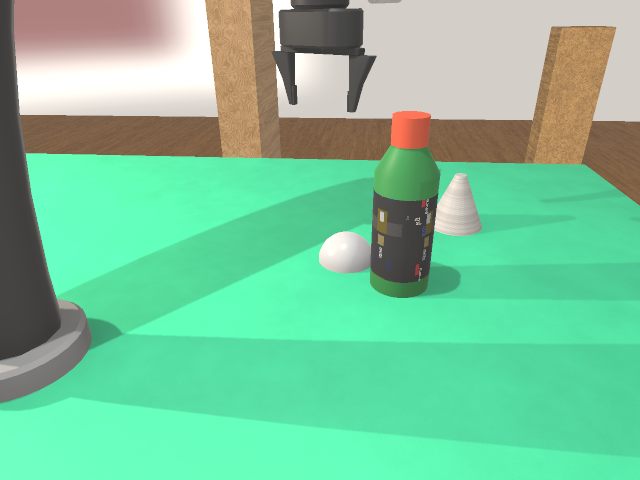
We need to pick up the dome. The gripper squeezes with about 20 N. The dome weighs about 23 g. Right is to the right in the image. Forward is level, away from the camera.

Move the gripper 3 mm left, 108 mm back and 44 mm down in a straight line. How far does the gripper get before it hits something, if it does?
All the way
